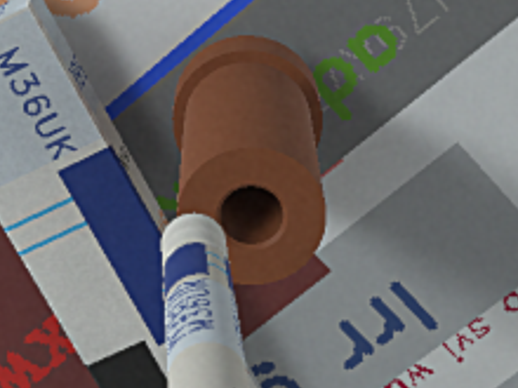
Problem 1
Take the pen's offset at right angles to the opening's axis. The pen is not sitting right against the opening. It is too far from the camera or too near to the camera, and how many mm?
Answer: Too near to the camera, by 2.4 mm.
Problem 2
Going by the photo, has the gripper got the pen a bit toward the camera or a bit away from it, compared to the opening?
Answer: A bit toward the camera, 2.4 mm.
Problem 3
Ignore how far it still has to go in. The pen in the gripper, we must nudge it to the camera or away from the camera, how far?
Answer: Away from the camera, 2.4 mm.
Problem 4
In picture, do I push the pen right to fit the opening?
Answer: Yes
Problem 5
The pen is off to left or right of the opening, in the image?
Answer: Left
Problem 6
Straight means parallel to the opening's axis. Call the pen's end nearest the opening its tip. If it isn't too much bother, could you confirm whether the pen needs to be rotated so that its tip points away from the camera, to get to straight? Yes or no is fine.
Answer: No
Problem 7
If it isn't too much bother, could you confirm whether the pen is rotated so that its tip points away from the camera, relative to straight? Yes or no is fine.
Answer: Yes
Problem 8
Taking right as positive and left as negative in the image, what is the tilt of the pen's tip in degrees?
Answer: -4°
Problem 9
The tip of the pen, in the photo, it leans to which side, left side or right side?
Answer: left
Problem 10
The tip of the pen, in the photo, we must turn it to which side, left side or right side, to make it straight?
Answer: right
